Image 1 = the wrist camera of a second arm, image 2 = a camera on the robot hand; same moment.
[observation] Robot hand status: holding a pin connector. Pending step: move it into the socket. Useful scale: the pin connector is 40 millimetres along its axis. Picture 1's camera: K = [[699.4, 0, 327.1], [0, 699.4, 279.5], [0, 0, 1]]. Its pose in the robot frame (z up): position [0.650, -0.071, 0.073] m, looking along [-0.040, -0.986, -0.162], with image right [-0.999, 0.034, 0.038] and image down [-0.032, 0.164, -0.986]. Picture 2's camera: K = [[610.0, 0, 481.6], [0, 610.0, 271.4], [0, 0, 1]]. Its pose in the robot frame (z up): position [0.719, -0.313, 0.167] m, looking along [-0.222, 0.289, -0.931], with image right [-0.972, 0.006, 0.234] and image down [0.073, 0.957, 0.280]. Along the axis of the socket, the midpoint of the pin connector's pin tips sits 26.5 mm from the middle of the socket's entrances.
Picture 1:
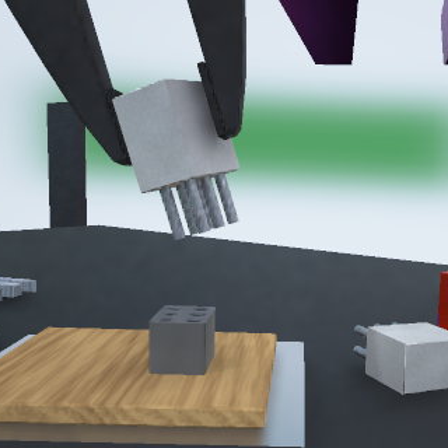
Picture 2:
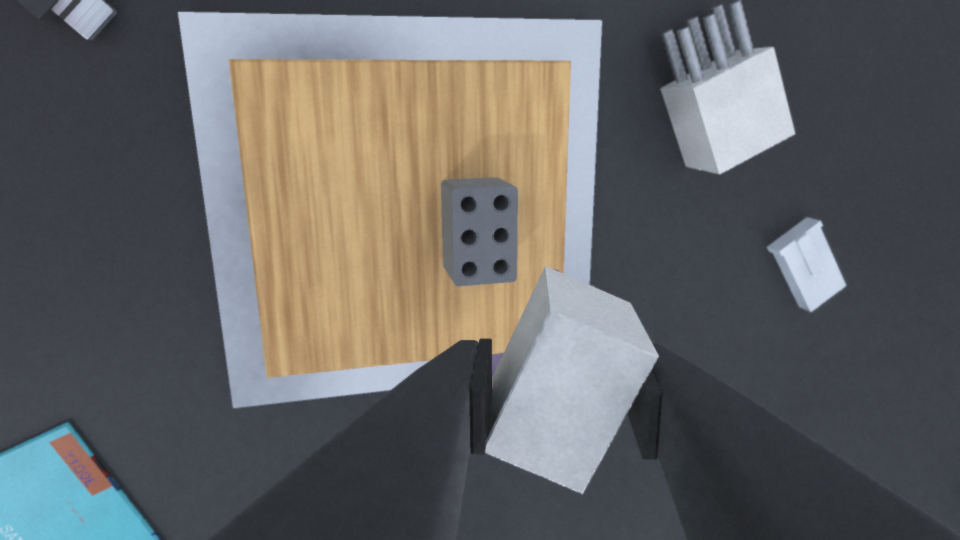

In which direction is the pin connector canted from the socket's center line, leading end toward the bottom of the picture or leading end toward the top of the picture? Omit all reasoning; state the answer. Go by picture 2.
Down

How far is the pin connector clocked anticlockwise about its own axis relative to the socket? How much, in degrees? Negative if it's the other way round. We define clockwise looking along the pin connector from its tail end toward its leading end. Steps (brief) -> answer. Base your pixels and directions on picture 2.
Across its leading end, its midline runs from (532, 307) to (577, 327)
Matched to the socket, that would run from (530, 317) to (579, 317)
So it's rolled about 24° clockwise
Answer: -24

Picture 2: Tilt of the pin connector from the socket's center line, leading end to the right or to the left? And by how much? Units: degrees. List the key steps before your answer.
Leading end at (555, 317)
30 mm back along its center line: (563, 378)
If it were straight, that would be at (618, 381)
The difference has a component of 52.2 px to the left
At about 5.76 px/mm, that's 52.2 / 5.76 = 9.1 mm
Its tail end leans asin(9.1 / 30) = 18° that way, so its leading end points to the right
Answer: 18 degrees right

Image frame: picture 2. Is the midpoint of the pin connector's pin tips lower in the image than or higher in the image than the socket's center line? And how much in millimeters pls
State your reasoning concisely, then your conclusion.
Leading end at (555, 317), socket at (485, 236)
Gap along the axis ≈ 26.5 mm
Pushed straight in, it lands at (518, 280)
Its miss has a component of 45.8 px toward the bottom of the picture
Scale that way ≈ 3.92 px/mm
Offset = 45.8 / 3.92 = 11.7 mm
Answer: 11.7 mm lower

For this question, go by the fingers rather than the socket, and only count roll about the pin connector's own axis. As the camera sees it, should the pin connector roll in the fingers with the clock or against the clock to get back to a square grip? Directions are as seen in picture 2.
against the clock
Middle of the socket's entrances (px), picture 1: (183, 314)
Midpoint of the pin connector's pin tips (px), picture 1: (207, 230)
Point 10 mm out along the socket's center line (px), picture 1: (184, 281)
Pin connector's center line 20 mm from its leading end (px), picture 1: (186, 160)
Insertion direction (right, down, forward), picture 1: [-0.04, 0.99, 0.16]
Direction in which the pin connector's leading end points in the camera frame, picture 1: [0.27, 0.95, 0.13]
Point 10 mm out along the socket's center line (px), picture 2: (496, 246)
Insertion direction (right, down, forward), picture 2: [-0.23, -0.28, 0.93]
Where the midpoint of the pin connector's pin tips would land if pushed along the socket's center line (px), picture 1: (206, 323)

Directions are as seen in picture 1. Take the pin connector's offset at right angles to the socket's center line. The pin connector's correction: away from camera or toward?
Away from the camera.

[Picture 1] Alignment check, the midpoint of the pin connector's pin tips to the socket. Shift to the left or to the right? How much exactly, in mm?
6.6 mm left

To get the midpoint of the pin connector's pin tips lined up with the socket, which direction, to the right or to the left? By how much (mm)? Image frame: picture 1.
6.6 mm left
